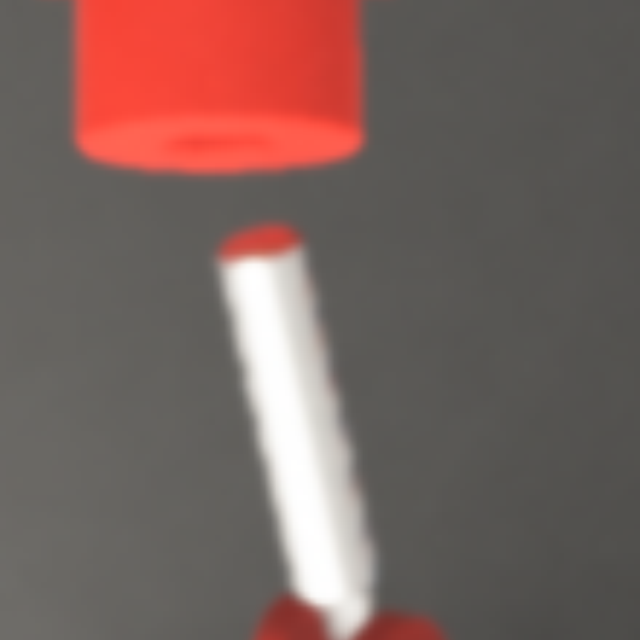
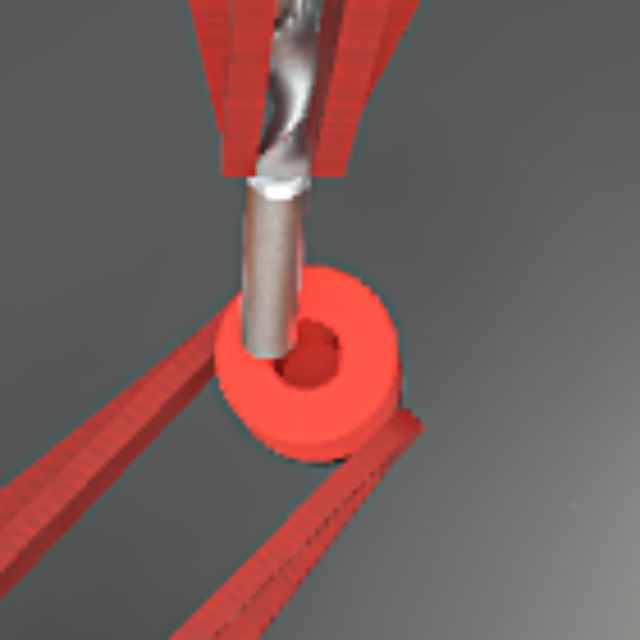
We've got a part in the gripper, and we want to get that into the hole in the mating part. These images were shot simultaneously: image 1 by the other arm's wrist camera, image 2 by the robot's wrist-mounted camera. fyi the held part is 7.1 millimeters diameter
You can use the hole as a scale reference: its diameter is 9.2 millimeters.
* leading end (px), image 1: [258, 239]
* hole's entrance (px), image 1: [220, 146]
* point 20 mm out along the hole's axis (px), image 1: [224, 387]
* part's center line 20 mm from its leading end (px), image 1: [309, 463]
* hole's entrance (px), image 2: [305, 352]
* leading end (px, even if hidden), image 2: [267, 340]
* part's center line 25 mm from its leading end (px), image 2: [276, 208]
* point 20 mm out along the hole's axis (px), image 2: [291, 320]
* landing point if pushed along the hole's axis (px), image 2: [273, 352]
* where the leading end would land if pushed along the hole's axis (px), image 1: [256, 140]
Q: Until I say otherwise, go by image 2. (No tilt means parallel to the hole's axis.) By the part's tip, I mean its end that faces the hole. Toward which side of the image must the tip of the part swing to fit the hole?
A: Right
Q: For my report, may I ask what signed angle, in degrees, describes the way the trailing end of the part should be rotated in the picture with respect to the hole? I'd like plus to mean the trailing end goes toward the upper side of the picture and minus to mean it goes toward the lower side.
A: -27°
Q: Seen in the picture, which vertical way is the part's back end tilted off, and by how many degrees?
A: Up, 27°
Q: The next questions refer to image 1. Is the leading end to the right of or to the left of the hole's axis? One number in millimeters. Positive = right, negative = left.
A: 3.0
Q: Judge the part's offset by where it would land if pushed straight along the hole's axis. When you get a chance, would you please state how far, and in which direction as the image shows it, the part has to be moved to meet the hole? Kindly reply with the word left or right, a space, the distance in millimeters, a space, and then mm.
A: left 3.0 mm
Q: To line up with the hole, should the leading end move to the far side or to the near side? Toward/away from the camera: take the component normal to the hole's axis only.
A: far side
